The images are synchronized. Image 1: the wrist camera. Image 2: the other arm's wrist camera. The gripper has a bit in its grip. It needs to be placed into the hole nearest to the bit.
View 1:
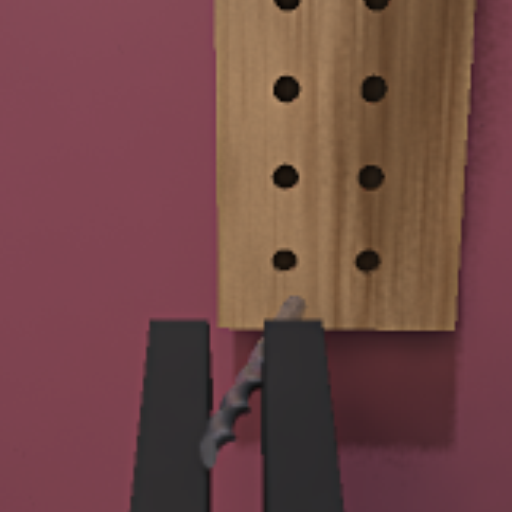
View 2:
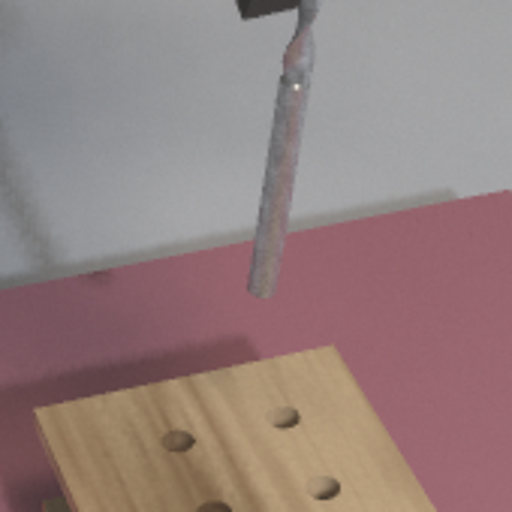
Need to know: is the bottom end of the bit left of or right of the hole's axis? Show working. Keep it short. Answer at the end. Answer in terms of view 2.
Leading end at [261, 292], hole at [283, 417]
Gap along the axis ≈ 16.7 mm
Pushed straight in, it lands at [259, 403]
Its miss has a component of 24.1 px left
Scale that way ≈ 8.04 px/mm
Offset = 24.1 / 8.04 = 3.0 mm
So: Left

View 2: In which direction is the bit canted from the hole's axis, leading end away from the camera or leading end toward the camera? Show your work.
If it were straight, the bit would be seen about 54° from end-on
It's seen about 57° from end-on
Its rear end leans 57 - 54 = 3° away from the camera, so its leading end points toward the camera
So: Toward

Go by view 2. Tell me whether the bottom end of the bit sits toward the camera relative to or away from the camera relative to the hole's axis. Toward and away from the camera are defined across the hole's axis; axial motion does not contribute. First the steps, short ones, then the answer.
Leading end at [261, 292], hole at [283, 417]
Gap along the axis ≈ 16.7 mm
Pushed straight in, it lands at [259, 403]
Its miss has a component of 14.0 px away from the camera
Scale that way ≈ 5.17 px/mm
Offset = 14.0 / 5.17 = 2.7 mm
So: Away

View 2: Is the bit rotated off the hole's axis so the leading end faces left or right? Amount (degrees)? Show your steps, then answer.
Leading end at [261, 292]
30 mm back along its center line: [299, 56]
If it were straight, that would be at [265, 61]
The difference has a component of 33.8 px right
At about 9.3 px/mm, that's 33.8 / 9.3 = 3.6 mm
Its rear end leans asin(3.6 / 30) = 7° that way, so its leading end points left
So: Left, 7 degrees
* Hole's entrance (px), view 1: [284, 261]
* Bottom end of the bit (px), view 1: [295, 306]
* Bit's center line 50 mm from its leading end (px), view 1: [231, 414]
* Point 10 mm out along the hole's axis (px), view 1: [283, 273]
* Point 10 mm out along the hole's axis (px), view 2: [285, 352]
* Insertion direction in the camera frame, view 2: [-0.02, 0.66, 0.75]
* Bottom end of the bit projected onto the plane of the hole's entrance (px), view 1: [295, 283]

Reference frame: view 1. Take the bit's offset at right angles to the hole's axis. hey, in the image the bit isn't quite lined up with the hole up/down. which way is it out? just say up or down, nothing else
down

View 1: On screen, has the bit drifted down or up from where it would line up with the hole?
Down
